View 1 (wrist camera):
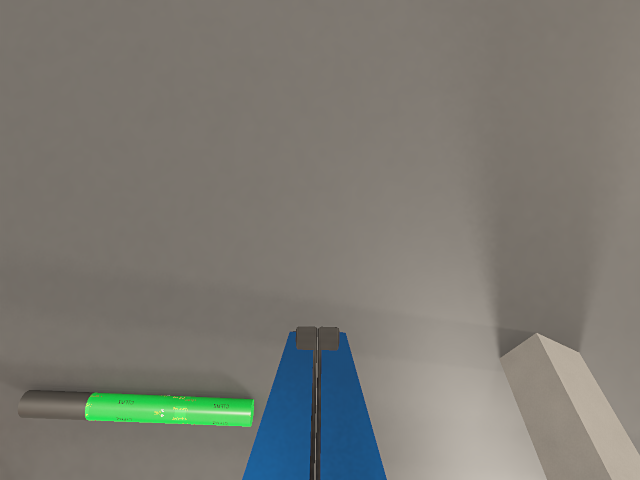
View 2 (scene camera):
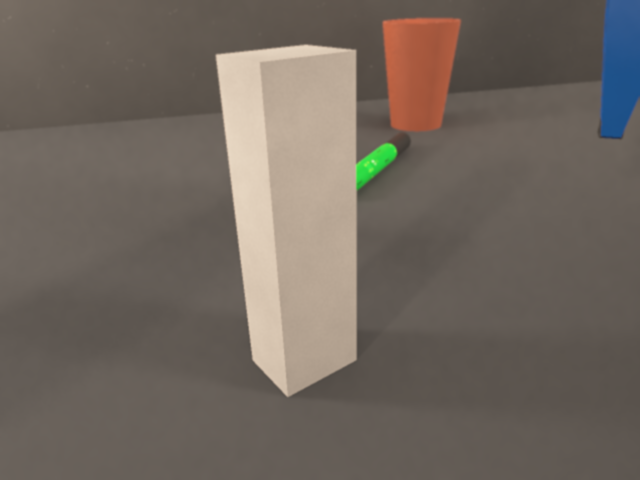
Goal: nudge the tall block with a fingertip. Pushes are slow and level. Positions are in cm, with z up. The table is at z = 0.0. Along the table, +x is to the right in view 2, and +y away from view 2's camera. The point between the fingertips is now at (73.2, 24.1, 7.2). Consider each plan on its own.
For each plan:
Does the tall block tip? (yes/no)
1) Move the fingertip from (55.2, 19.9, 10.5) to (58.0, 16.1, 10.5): yes
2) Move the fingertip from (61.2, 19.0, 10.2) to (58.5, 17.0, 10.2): yes
